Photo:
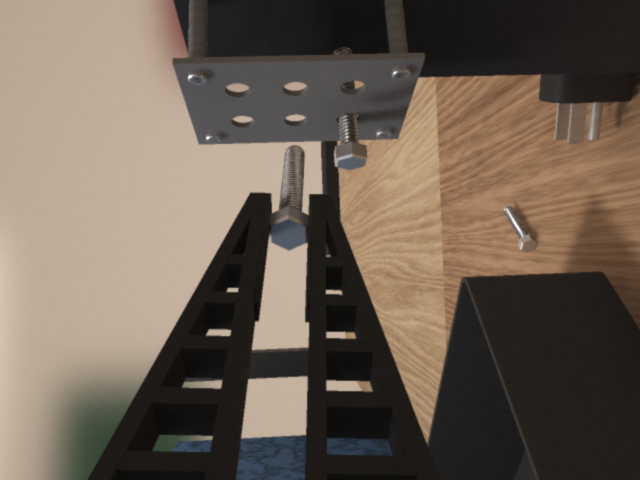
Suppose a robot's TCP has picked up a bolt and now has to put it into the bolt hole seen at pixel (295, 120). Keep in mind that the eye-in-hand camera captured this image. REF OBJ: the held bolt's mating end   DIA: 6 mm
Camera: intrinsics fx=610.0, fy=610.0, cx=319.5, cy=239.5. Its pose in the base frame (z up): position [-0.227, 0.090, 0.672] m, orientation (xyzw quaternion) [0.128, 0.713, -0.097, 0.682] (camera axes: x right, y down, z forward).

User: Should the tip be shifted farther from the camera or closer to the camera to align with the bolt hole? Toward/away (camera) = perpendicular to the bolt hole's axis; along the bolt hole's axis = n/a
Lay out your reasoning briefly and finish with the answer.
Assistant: Tip at [294, 153], bolt hole at [295, 120]
Gap along the axis ≈ 14.1 mm
Pushed straight in, it lands at [293, 110]
Its miss has a component of 9.8 px closer to the camera
Scale that way ≈ 1.68 px/mm
Offset = 9.8 / 1.68 = 5.8 mm
Answer: Farther
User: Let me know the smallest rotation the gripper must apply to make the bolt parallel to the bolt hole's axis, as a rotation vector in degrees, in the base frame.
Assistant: [-4, 0, -34]
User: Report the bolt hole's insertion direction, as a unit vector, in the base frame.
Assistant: [0.00, -1.00, 0.00]
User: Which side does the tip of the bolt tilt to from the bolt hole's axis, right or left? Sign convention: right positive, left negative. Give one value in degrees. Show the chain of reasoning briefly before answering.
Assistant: Tip at [294, 153]
30 mm back along its center line: [290, 212]
If it were straight, that would be at [298, 251]
The difference has a component of 6.5 px left
At about 3.79 px/mm, that's 6.5 / 3.79 = 1.7 mm
Its tail end leans asin(1.7 / 30) = 3° that way, so its tip points right
Answer: 3
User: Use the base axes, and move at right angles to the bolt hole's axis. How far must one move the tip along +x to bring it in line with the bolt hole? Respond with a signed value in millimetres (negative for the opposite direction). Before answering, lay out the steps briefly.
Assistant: Move right ≈ 0.7 mm, along [-0.02, 0.00, -1.00]
Move farther from the camera ≈ 5.9 mm, along [1.00, 0.00, -0.02]
x: 0.7 × -0.02 + 5.9 × 1.0 = 5.9 mm
Answer: 5.9
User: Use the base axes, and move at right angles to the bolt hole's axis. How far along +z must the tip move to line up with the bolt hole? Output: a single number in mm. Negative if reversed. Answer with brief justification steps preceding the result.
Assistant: Move right ≈ 0.7 mm, along [-0.02, 0.00, -1.00]
Move farther from the camera ≈ 5.9 mm, along [1.00, 0.00, -0.02]
z: 0.7 × -1.0 + 5.9 × -0.02 = -0.8 mm
Answer: -0.8
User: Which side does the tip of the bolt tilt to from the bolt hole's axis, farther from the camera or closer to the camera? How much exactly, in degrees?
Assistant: 34 degrees farther
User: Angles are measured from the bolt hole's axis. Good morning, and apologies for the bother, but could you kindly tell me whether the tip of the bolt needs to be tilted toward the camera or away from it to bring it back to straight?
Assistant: Toward
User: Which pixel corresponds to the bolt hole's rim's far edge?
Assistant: [295, 126]
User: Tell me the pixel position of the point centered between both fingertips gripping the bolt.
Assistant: [290, 203]
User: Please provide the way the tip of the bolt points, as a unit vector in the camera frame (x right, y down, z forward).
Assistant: [0.01, -0.61, 0.79]
